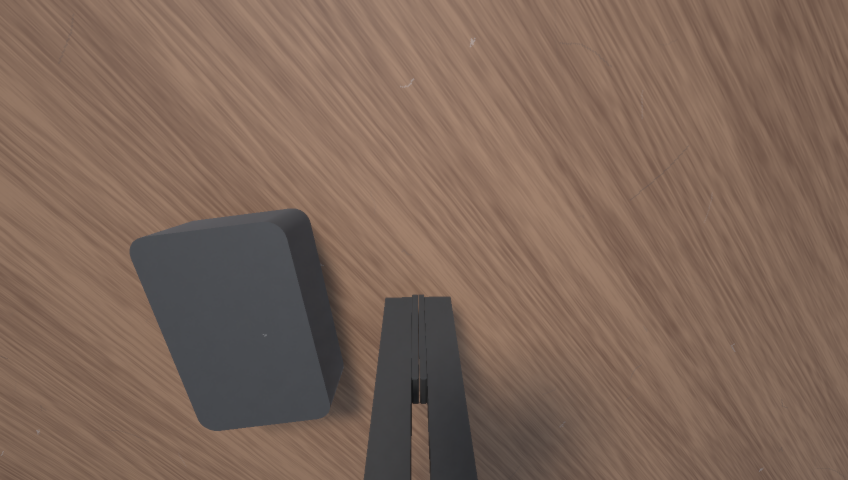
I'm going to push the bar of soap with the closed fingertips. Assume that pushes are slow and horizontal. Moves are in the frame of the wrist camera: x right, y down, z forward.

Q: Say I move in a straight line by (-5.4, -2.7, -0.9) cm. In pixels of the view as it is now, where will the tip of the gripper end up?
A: (269, 237)

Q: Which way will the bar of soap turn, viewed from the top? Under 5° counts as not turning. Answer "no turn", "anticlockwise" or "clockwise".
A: anticlockwise
